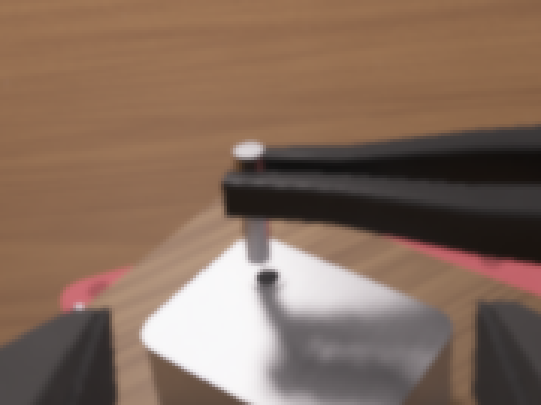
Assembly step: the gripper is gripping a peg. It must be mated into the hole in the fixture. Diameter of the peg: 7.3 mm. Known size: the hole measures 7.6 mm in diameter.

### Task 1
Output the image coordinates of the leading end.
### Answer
(258, 258)

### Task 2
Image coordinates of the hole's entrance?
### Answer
(267, 276)

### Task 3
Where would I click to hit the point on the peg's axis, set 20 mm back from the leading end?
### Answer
(252, 193)

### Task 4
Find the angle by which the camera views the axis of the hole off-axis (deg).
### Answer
49.2

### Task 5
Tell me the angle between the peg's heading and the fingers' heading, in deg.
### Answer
90.0

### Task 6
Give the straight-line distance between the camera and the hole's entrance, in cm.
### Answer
23.5 cm

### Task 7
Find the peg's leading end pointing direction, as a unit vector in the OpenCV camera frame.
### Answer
[0.07, 0.92, 0.38]

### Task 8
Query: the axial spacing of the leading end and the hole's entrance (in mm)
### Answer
5.6

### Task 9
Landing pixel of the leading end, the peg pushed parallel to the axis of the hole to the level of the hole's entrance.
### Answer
(260, 274)

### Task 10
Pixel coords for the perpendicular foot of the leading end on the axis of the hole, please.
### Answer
(265, 260)

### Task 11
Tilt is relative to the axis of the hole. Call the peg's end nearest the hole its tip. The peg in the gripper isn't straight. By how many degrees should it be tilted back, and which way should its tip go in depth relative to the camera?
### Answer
5.2°, tip away from the camera

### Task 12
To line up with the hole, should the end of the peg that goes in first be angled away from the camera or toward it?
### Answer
away

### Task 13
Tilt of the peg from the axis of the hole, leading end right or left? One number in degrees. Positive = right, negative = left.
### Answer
-1.3

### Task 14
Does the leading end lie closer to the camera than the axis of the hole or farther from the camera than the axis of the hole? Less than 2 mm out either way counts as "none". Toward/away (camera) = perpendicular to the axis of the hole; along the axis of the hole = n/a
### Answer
none

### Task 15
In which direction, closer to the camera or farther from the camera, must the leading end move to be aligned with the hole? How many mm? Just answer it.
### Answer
1.1 mm closer

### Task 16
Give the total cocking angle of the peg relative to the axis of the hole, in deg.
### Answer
5.4
